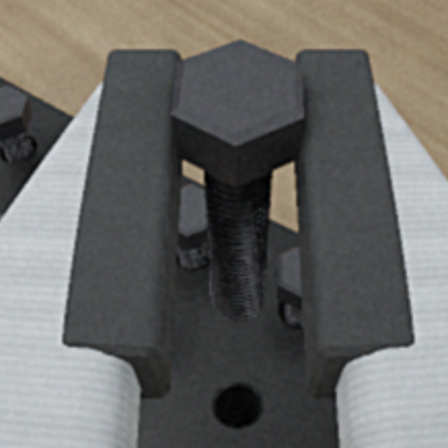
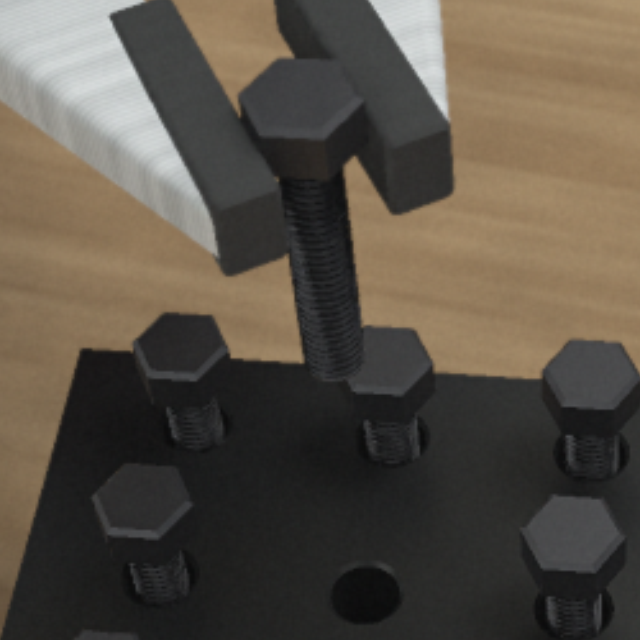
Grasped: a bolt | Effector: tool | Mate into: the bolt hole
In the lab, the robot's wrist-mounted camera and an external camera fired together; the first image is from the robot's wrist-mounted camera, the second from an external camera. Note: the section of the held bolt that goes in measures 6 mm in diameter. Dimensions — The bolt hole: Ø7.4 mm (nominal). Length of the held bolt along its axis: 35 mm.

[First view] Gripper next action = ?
It's lined up and straight, so guide it straight in.
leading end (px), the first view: (238, 299)
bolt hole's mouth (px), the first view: (237, 404)
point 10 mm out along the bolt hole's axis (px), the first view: (237, 384)
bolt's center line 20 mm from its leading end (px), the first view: (238, 199)
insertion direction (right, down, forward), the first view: [0.00, 0.70, 0.71]
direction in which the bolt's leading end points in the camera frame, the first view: [0.00, 0.70, 0.72]
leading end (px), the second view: (334, 359)
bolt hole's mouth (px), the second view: (365, 592)
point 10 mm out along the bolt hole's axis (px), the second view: (358, 537)
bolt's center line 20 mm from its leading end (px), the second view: (315, 214)
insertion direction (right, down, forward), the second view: [0.05, 0.61, 0.79]
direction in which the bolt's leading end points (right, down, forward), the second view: [0.05, 0.61, 0.79]
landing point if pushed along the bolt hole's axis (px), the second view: (364, 592)
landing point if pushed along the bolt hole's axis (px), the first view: (238, 404)
